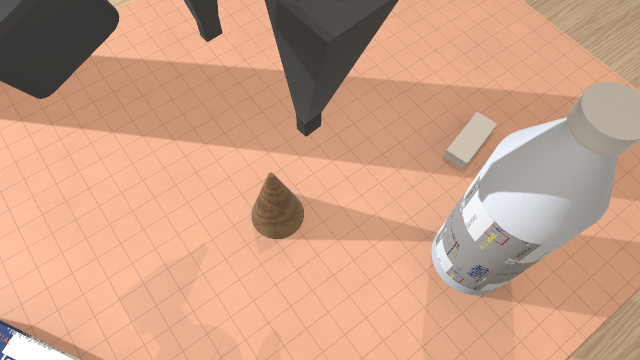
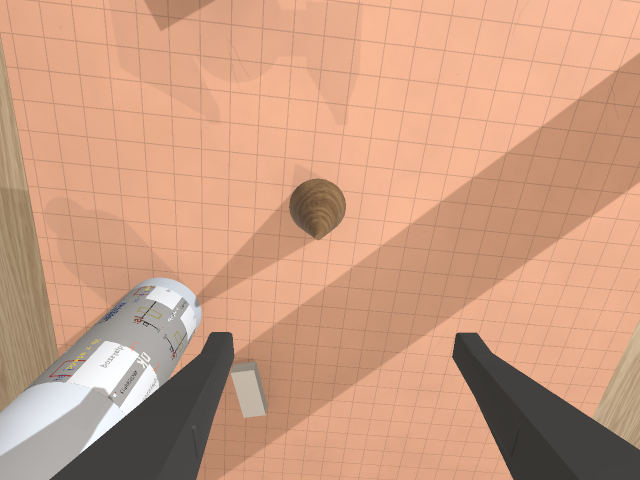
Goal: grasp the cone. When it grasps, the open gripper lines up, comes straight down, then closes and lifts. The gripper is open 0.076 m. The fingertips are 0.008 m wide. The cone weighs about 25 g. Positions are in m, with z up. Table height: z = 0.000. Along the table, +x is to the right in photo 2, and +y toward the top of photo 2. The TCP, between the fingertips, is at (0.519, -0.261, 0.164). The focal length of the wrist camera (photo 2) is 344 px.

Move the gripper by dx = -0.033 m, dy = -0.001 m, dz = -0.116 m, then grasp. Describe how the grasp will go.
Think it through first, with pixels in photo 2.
Open fingertips: (223, 237) and (338, 238)
Their height above the table: 0.048 m
Way in: clear.
The fingers overlap it by 0.014 m from their tips.
They only catch its edge, so the first finger pushes it aside.
Answer: A finger catches its edge, and pushes it aside.

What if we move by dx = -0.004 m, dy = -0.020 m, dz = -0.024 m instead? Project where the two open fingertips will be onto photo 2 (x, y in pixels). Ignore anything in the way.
(239, 349) and (416, 349)

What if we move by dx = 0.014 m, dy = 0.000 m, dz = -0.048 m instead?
(286, 281) and (444, 282)

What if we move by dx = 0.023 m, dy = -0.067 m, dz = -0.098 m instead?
(308, 336) and (419, 336)

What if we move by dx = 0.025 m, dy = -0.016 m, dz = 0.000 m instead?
(307, 382) and (516, 382)

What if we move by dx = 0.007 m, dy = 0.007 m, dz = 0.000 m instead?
(254, 326) and (478, 327)

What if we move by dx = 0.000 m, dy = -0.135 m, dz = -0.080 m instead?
(276, 436) and (385, 436)

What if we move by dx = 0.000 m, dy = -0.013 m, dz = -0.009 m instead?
(242, 359) and (440, 359)

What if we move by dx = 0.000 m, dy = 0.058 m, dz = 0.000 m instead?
(216, 176) and (479, 178)
